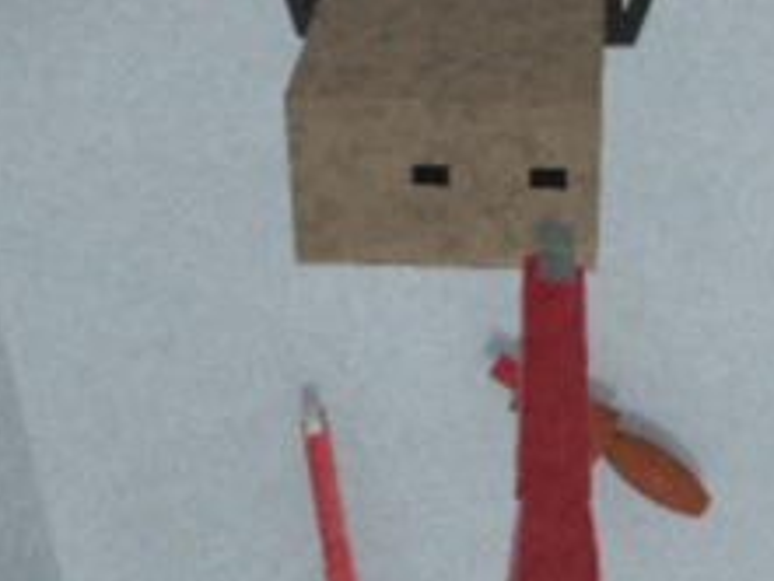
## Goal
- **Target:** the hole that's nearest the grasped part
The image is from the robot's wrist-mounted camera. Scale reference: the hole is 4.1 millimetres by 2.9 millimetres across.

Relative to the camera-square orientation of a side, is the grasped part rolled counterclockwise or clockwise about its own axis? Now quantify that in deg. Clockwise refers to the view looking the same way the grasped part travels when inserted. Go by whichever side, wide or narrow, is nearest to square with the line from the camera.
Can't tell exactly from this view: somewhere between 30.0 deg clockwise and 1.0 deg counterclockwise. A closer look or another angle would help.

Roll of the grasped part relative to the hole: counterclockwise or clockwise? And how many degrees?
Can't tell exactly from this view: somewhere between 32.0 deg clockwise and 1.0 deg clockwise. A closer look or another angle would help.

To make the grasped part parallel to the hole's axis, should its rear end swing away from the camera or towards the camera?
Away

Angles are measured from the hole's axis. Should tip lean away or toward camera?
toward
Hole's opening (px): [548, 178]
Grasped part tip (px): [553, 227]
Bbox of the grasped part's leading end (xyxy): [533, 214, 573, 241]
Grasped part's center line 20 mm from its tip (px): [553, 374]

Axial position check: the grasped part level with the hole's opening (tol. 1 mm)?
No
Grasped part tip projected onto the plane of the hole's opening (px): [556, 169]
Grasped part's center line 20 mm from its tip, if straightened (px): [544, 382]
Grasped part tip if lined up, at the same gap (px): [544, 237]
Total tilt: 3.2 deg
